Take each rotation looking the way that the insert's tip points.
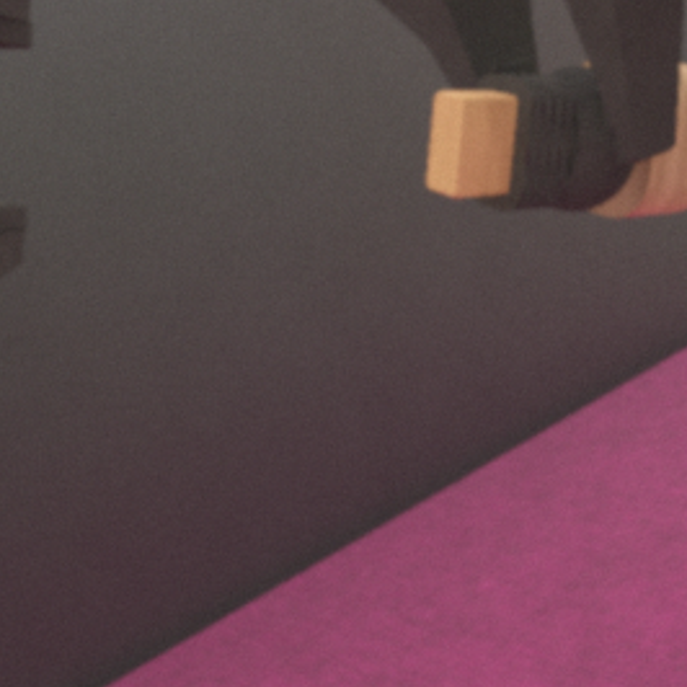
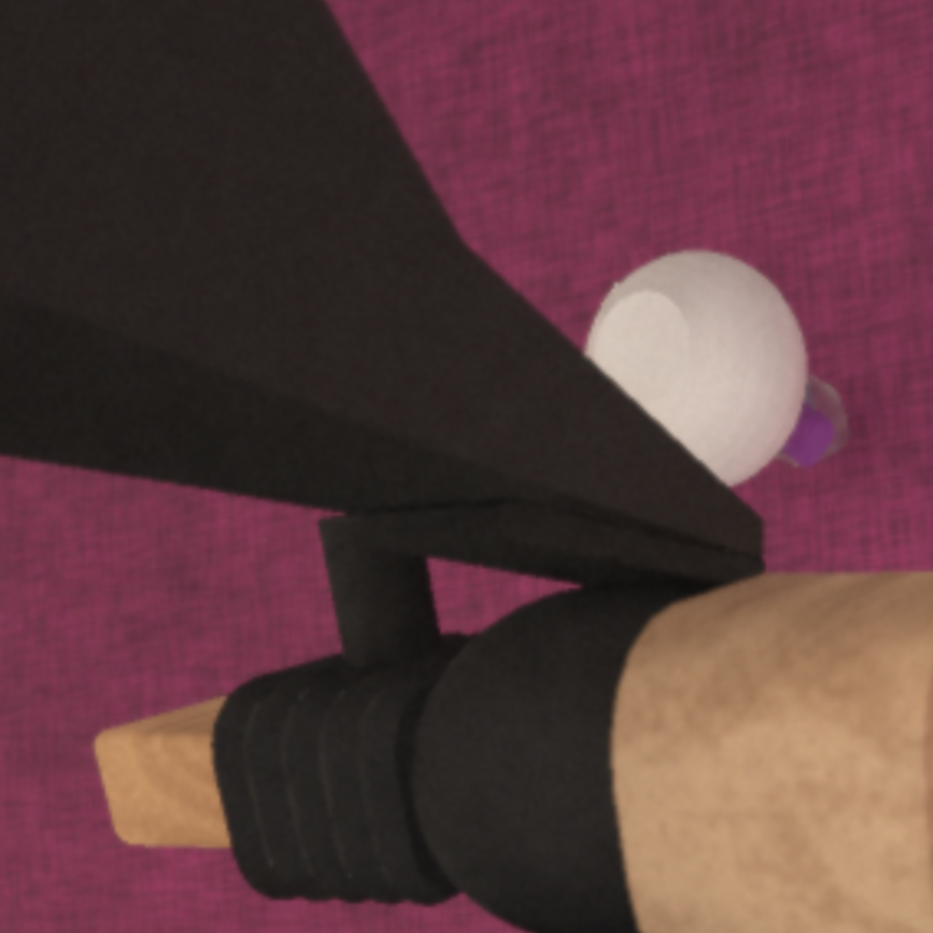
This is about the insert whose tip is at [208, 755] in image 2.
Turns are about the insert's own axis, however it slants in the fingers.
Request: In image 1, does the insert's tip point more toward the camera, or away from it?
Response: Toward

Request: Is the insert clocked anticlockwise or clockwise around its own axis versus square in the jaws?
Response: Anticlockwise
